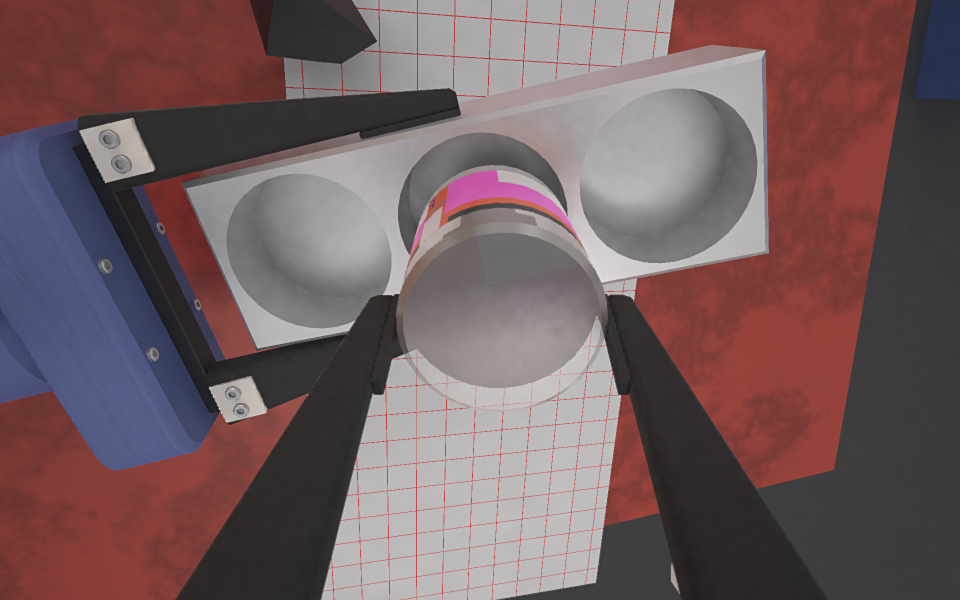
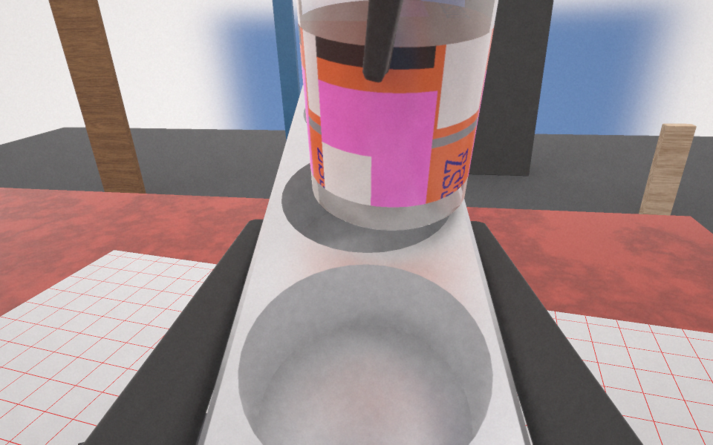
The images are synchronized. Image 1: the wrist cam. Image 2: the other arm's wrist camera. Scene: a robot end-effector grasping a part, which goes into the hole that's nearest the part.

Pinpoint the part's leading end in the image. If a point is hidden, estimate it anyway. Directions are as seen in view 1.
(493, 239)

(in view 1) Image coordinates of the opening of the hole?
(482, 219)

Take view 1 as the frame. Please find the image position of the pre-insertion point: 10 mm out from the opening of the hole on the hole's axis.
(481, 228)

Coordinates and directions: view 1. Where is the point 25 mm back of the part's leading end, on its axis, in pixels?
(496, 264)

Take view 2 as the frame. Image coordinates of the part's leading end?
(388, 187)

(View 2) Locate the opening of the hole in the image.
(367, 193)

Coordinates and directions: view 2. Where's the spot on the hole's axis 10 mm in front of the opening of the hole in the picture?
(367, 169)

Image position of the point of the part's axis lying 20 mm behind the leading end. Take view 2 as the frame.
(390, 135)

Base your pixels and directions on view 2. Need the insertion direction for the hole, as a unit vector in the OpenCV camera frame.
[0.00, 0.76, 0.65]

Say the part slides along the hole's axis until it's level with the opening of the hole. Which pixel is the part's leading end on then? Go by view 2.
(388, 190)

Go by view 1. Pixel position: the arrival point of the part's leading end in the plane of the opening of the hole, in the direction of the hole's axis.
(493, 238)

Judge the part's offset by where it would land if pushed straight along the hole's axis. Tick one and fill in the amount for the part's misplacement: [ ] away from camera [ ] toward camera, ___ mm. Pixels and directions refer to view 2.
Away from camera, 2.4 mm

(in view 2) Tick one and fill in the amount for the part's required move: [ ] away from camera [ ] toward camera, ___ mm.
Toward camera, 2.4 mm

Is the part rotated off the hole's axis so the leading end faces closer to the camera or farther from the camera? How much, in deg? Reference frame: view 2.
3° closer

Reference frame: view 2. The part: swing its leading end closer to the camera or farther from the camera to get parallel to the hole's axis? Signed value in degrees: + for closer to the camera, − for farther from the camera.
-3

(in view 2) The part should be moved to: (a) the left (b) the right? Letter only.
a

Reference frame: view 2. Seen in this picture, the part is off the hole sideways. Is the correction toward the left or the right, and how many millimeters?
Toward the left, 7.4 mm

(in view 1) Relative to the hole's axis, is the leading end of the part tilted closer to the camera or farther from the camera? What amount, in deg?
1° farther

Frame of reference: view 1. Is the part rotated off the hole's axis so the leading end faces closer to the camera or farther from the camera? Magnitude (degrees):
1° farther
